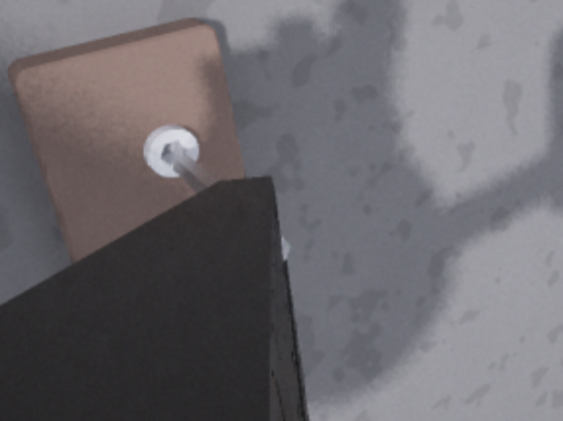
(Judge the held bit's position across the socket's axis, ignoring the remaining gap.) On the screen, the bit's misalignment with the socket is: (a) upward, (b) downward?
(b) downward
